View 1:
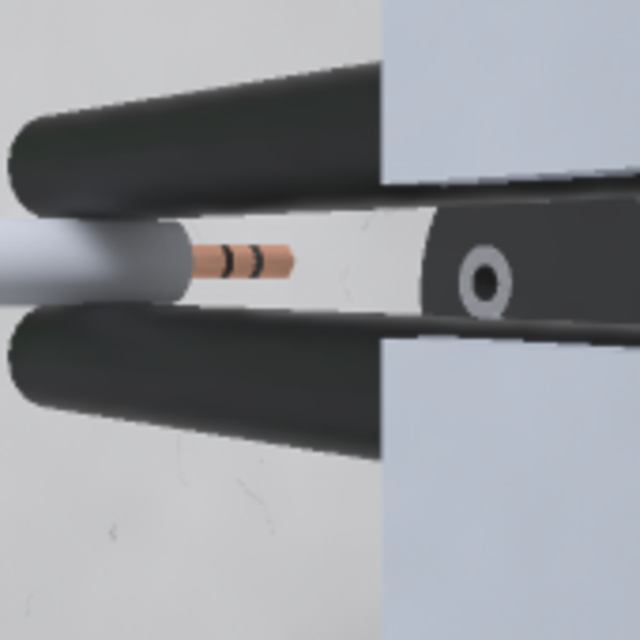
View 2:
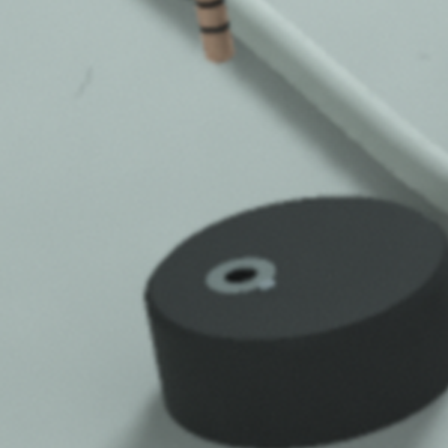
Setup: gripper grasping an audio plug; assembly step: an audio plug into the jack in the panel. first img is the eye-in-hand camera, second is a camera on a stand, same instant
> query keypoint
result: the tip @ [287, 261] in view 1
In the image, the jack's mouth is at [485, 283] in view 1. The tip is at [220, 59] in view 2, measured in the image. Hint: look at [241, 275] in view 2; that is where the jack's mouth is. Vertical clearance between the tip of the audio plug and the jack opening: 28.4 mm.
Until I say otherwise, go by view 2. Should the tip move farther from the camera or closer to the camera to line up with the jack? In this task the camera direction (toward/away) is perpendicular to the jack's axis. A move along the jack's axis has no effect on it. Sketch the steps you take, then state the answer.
View 2: tip at [220, 59], jack at [241, 275]
View 1: tip at [287, 261], jack at [485, 283]
Let g be the gap along the axis, d the offset away from view 2's camera, and s the offset to the right in view 2
s ≈ 2.2 mm
In view 2 it looks 26.3 mm out along the axis: 0.88 g + 0.48 d = 26.3
In view 1 it looks -2.4 mm across the axis (down is positive): -0.98 d + 0.18 s = -2.4
Solving: g = 28.3 mm, d = 2.9 mm
Answer: Closer

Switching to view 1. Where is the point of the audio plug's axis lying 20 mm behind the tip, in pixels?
[117, 261]

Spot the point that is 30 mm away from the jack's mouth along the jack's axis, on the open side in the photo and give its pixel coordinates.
[259, 285]

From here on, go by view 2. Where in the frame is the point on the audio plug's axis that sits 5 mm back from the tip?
[214, 22]

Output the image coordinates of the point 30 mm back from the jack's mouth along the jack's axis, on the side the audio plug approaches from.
[201, 60]

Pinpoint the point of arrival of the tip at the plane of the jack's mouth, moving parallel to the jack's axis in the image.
[256, 261]

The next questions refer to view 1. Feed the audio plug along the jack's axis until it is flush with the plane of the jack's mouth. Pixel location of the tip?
[501, 261]
